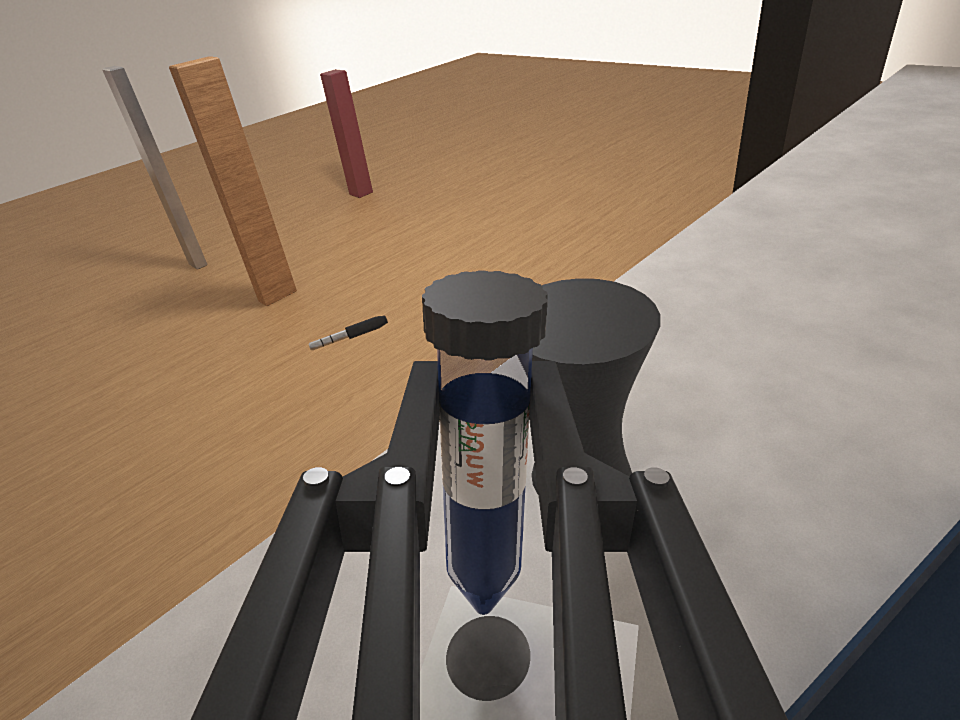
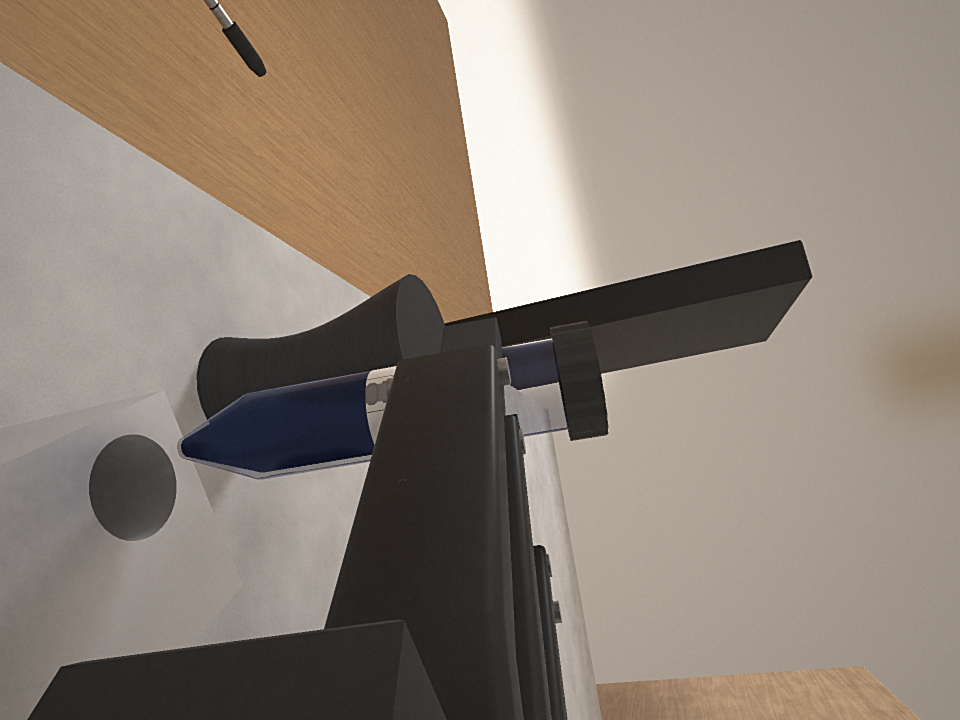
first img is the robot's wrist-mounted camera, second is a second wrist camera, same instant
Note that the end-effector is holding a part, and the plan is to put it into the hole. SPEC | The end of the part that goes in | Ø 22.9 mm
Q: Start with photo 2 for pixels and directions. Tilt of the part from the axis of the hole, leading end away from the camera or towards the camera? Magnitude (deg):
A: 9° towards

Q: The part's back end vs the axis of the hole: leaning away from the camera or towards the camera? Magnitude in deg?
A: 9° away

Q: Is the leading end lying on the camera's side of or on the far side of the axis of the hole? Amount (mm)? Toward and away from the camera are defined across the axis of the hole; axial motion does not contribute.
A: 9.8 mm to the far side

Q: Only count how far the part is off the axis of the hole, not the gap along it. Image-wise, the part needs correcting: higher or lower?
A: Lower

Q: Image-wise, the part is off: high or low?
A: High
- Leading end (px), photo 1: (483, 607)
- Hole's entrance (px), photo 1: (488, 656)
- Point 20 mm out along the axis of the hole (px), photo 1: (481, 622)
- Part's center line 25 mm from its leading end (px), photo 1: (483, 552)
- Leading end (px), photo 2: (183, 448)
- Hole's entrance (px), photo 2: (136, 486)
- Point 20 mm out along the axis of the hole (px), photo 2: (202, 474)
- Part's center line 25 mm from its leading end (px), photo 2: (272, 433)
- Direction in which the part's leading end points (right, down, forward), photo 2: [-0.98, 0.17, 0.10]
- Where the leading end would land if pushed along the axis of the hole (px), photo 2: (162, 452)
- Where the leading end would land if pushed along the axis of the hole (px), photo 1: (485, 618)
